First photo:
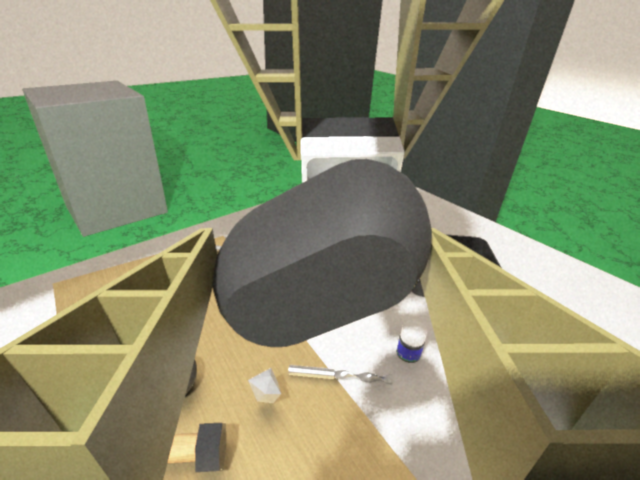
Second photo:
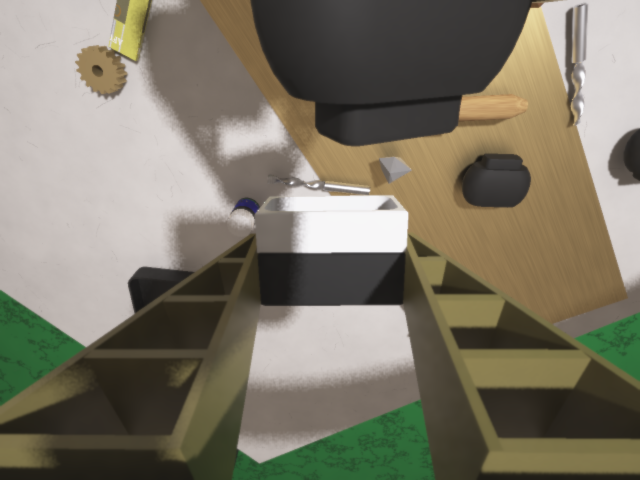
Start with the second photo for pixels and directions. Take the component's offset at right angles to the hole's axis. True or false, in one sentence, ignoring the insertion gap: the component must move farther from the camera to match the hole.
True, it must move farther from the camera.
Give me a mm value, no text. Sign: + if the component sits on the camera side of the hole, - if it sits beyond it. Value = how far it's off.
4
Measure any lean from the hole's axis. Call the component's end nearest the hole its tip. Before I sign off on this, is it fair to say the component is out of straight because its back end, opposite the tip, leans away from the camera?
No
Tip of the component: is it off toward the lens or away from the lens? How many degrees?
Away from the lens, 12°
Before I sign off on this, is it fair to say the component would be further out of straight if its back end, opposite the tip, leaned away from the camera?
No
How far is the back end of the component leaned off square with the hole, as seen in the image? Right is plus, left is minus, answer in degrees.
3°
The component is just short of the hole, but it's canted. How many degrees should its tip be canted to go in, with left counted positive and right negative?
-3°
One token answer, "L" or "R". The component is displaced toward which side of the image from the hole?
R
